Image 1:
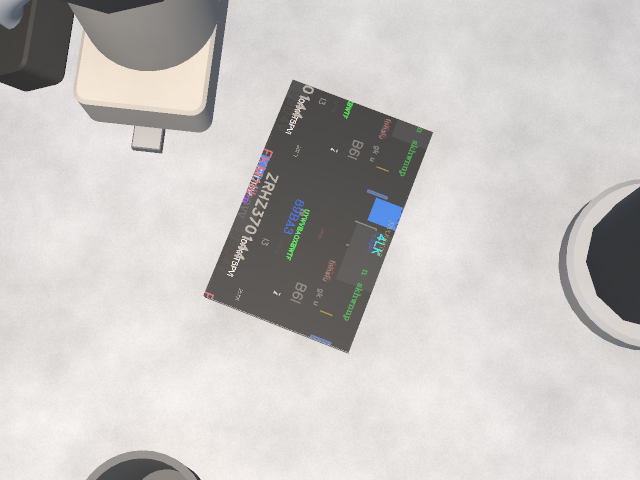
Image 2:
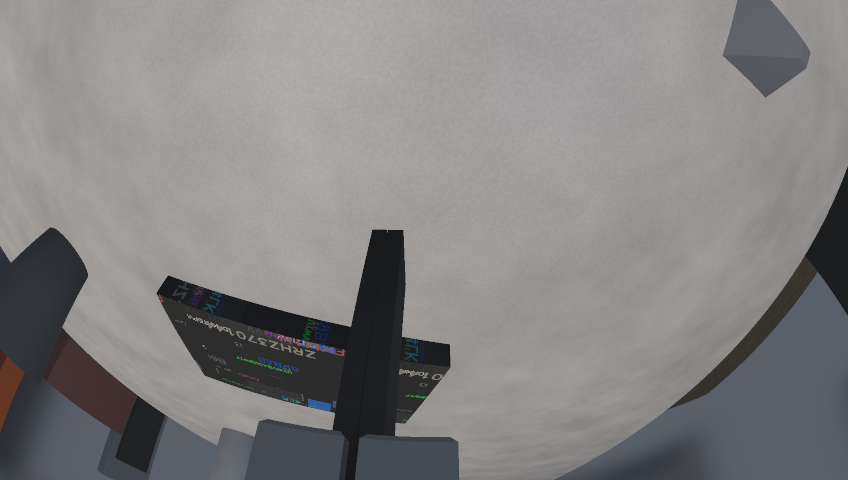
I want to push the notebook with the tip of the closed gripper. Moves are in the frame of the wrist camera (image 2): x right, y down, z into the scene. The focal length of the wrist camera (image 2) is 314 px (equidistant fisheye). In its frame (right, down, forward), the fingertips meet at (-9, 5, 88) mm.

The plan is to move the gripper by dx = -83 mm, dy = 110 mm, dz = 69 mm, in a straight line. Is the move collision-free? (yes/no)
no

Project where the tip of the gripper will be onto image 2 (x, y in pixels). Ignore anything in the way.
(275, 424)

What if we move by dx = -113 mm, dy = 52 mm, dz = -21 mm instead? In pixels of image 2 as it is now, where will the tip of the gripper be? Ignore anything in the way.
(108, 386)

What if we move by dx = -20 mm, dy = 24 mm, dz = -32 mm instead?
(282, 378)
